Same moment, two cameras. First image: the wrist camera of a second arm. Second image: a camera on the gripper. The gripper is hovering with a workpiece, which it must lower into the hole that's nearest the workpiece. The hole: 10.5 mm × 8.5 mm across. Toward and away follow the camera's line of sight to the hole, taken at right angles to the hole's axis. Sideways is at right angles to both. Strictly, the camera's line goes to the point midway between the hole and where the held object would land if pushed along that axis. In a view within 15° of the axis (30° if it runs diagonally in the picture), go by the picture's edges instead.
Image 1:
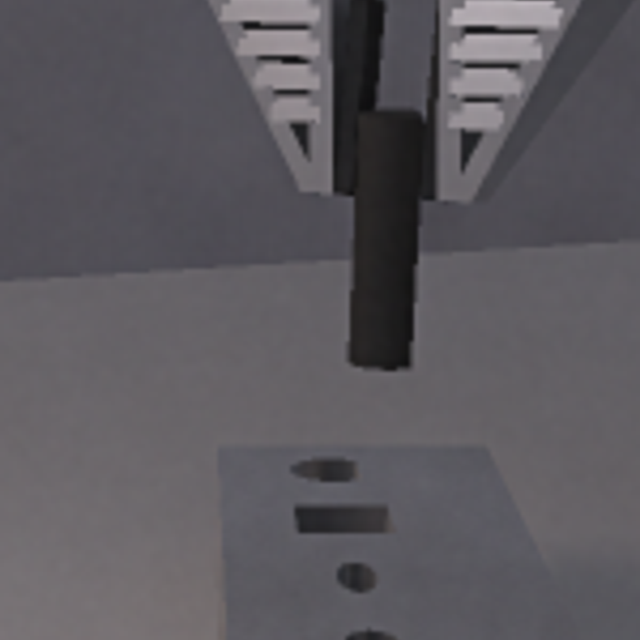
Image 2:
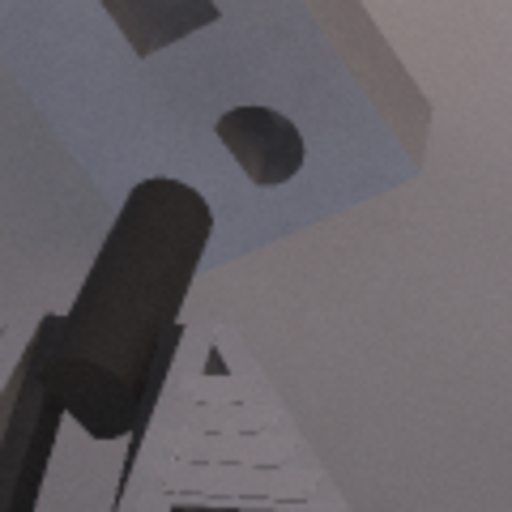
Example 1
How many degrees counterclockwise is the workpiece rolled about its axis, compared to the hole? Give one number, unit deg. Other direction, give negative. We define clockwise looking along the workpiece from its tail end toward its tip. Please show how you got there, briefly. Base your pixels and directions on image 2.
Across its tip, its midline runs from (141, 181) to (195, 247)
Matched to the hole, that would run from (142, 181) to (194, 248)
So it's rolled about 2° counterclockwise
So: 2

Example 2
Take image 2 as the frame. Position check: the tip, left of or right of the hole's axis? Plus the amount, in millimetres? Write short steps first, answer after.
Tip at (169, 215), hole at (257, 146)
Gap along the axis ≈ 14.5 mm
Pushed straight in, it lands at (201, 144)
Its miss has a component of 52.9 px left
Scale that way ≈ 9.01 px/mm
Offset = 52.9 / 9.01 = 5.9 mm
So: left, 5.9 mm

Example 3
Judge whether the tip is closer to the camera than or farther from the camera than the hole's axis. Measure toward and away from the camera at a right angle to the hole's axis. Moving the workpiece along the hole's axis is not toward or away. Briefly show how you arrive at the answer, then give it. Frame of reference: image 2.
Image 2: tip at (169, 215), hole at (257, 146)
Image 1: tip at (385, 361), hole at (332, 470)
Let g be the gap along the axis, d the offset away from image 2's camera, and s the offset to the right in image 2
s ≈ -5.9 mm
In image 2 it looks 10.1 mm out along the axis: 0.55 g + 0.84 d + 0.03 s = 10.1
In image 1 it looks 13.2 mm out along the axis: 0.96 g + 0.18 d + 0.21 s = 13.2
Solving: g = 14.5 mm, d = 2.7 mm
So: farther

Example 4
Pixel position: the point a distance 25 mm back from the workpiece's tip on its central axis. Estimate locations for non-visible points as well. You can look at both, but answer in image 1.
(396, 148)

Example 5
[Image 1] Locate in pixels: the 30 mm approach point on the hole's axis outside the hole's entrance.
(342, 227)

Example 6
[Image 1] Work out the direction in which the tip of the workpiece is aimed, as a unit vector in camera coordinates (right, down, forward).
[0.00, 0.91, 0.41]

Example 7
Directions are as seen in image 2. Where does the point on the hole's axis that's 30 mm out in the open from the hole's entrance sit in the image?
(195, 310)

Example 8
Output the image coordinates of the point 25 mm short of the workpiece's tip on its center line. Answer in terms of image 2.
(99, 370)

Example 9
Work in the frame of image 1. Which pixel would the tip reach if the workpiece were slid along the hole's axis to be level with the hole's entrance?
(380, 477)

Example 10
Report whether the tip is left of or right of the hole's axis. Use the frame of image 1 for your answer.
right
